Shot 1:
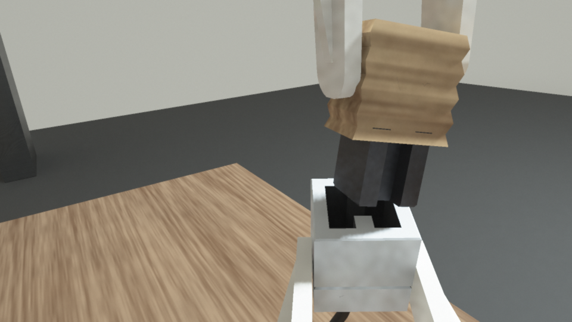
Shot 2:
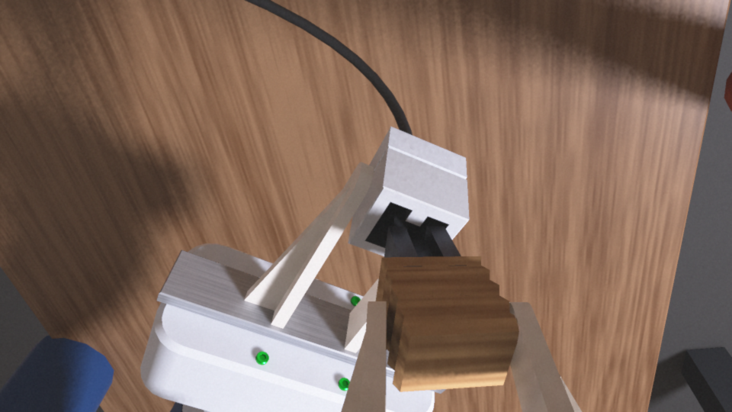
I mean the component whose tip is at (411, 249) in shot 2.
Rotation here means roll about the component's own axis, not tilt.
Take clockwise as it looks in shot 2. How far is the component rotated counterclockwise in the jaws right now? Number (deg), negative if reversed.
-7

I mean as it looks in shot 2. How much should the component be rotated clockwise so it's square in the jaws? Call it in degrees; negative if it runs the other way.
-7

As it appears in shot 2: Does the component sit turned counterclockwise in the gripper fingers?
no
